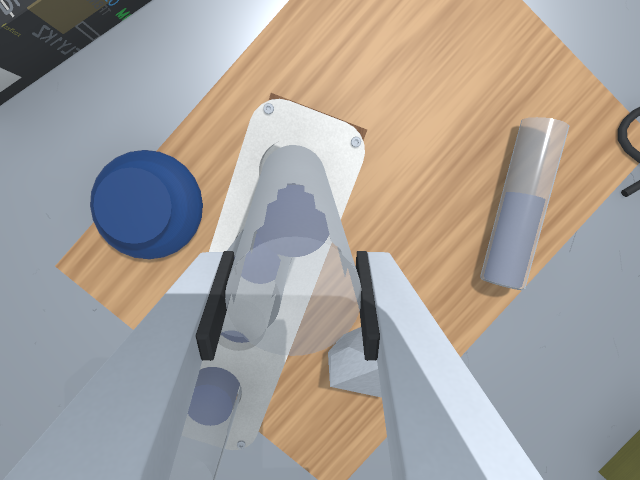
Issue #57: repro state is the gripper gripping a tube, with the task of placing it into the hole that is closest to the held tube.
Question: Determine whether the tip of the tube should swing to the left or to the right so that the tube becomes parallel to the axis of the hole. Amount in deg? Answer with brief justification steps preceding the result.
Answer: Tip at (293, 176)
50 mm back along its center line: (293, 220)
If it were straight, that would be at (282, 197)
The difference has a component of 11.2 px to the right
At about 3.7 px/mm, that's 11.2 / 3.7 = 3.0 mm
Its tail end leans asin(3.0 / 50) = 3° that way, so its tip points to the left
Answer: 3 deg right
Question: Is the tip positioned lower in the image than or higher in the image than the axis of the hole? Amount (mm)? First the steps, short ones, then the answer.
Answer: Tip at (293, 176), hole at (290, 172)
Gap along the axis ≈ 7.1 mm
Pushed straight in, it lands at (294, 174)
Its miss has a component of 2.6 px toward the bottom of the picture
Scale that way ≈ 2.52 px/mm
Offset = 2.6 / 2.52 = 1.0 mm
Answer: 1.0 mm lower
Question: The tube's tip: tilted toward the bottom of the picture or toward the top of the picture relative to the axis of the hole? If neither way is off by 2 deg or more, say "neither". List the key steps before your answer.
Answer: Tip at (293, 176)
50 mm back along its center line: (293, 220)
If it were straight, that would be at (282, 197)
The difference has a component of 23.3 px toward the bottom of the picture
At about 3.64 px/mm, that's 23.3 / 3.64 = 6.4 mm
Its tail end leans asin(6.4 / 50) = 7° that way, so its tip points toward the top of the picture
Answer: Up
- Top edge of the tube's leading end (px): (293, 147)
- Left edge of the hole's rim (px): (258, 172)
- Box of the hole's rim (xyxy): [258, 139, 322, 203]
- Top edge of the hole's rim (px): (289, 139)
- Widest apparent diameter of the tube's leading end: 57 px
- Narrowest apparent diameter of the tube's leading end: 55 px
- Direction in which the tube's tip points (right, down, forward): [-0.06, -0.37, 0.93]
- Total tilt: 8 deg
